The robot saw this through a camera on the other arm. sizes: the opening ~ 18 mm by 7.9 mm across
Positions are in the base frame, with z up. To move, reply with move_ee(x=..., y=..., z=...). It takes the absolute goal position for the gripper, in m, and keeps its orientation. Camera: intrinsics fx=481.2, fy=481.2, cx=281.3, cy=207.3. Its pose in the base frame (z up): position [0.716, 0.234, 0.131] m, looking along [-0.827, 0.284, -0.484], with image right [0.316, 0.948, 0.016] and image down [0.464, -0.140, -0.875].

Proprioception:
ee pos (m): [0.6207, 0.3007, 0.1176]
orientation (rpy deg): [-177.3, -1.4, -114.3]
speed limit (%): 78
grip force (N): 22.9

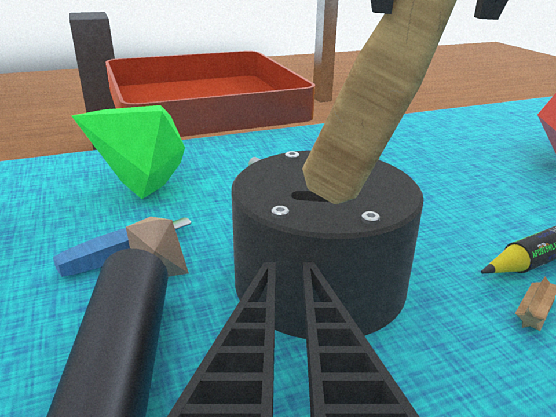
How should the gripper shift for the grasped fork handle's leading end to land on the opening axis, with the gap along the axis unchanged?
move_ee(x=0.5754, y=0.3177, z=0.1176)
